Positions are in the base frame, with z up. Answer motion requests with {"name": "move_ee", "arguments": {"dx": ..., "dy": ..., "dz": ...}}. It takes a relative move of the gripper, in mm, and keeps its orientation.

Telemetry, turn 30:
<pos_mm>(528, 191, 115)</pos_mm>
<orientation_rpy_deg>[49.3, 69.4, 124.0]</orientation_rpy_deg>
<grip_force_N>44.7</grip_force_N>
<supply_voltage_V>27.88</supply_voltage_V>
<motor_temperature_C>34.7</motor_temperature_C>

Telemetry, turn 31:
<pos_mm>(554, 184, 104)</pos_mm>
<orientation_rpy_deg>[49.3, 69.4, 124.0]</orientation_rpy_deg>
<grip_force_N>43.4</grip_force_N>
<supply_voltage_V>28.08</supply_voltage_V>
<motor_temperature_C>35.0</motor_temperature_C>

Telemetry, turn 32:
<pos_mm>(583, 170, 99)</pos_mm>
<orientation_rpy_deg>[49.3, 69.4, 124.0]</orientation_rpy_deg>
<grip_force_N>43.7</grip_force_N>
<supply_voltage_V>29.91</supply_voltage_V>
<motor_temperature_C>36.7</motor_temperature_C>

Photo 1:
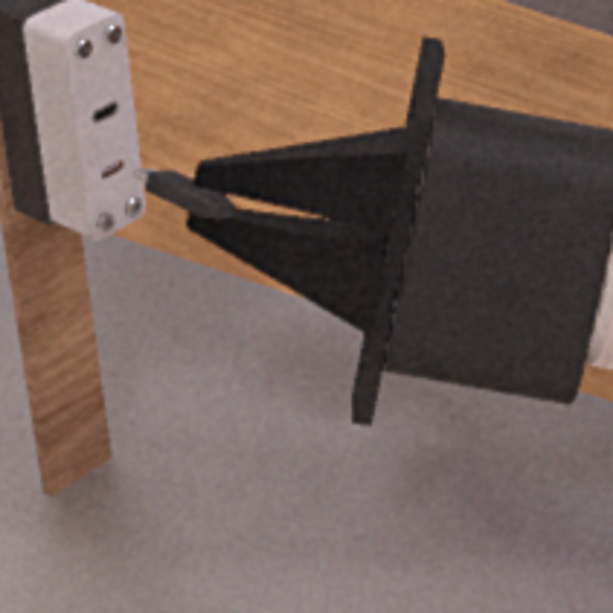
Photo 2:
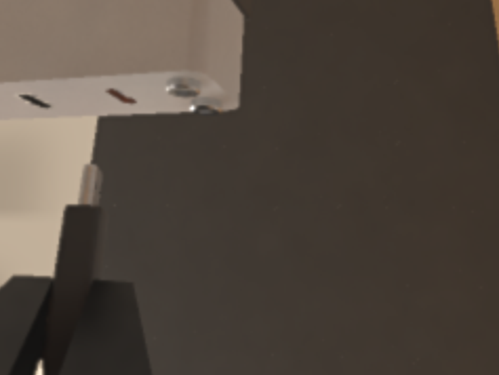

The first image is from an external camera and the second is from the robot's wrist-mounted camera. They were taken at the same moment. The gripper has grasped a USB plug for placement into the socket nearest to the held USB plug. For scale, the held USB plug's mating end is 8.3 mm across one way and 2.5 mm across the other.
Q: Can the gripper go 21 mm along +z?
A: {"name": "move_ee", "arguments": {"dx": 0, "dy": 0, "dz": 21}}
